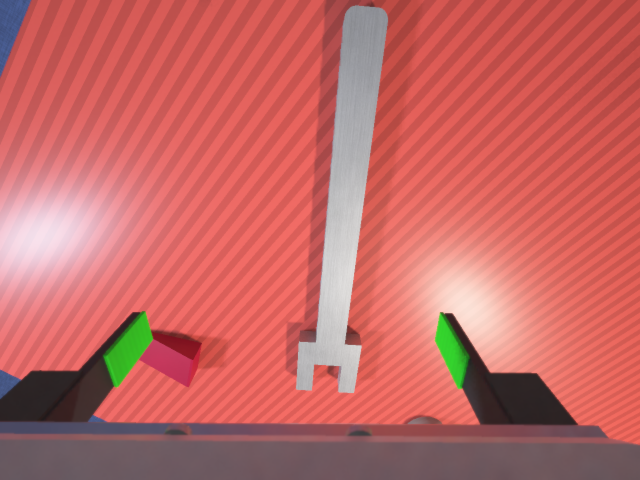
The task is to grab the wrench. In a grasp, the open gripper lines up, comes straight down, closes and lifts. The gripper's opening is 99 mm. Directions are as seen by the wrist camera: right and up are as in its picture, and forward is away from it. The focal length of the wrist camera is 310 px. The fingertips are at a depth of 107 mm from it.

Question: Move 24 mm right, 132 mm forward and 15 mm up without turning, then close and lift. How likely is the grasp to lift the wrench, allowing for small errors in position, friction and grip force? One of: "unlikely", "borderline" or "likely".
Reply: likely

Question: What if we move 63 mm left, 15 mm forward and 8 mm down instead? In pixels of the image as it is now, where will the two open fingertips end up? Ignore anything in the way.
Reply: [10, 335] and [260, 336]

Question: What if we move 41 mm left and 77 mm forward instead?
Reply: [152, 289] and [318, 290]
